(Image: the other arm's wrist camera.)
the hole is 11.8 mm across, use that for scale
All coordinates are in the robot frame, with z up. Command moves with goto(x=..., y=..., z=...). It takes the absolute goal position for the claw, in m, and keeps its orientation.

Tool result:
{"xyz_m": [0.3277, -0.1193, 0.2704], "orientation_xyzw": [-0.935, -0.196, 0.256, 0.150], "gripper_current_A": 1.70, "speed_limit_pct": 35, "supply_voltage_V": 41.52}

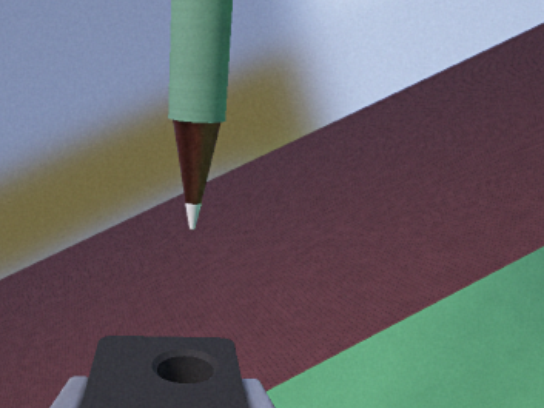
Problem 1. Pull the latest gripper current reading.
1.70 A
